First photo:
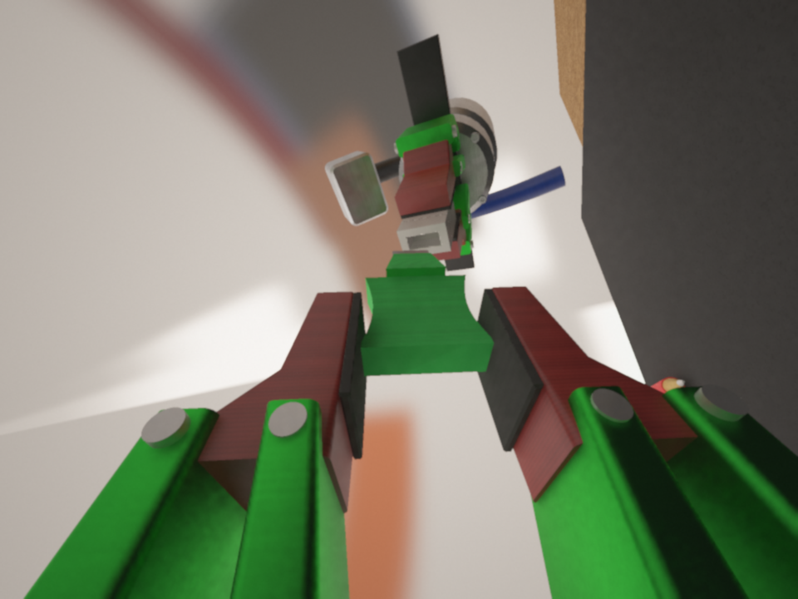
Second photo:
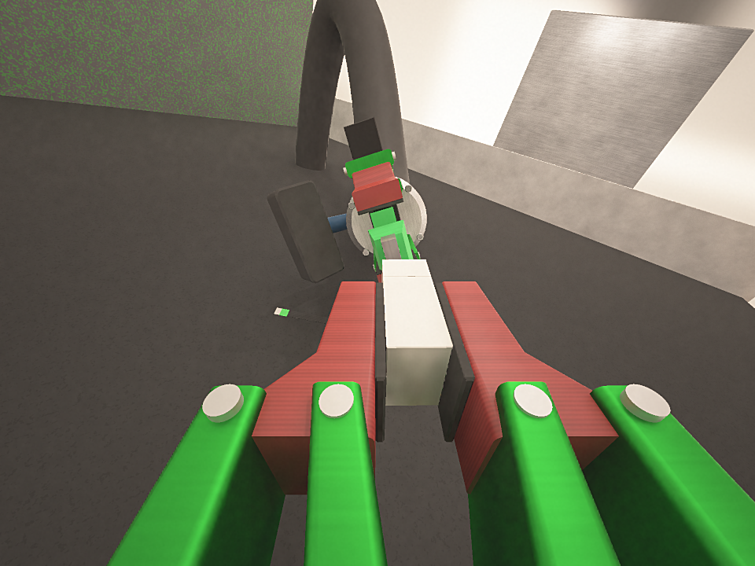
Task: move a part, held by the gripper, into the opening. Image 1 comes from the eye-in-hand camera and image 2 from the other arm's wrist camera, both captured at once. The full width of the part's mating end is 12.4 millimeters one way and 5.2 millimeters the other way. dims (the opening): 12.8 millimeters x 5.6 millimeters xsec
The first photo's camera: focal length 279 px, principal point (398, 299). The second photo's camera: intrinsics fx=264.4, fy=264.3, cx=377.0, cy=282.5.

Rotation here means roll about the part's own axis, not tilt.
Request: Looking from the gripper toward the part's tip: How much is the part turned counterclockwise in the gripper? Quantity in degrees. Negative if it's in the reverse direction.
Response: 0
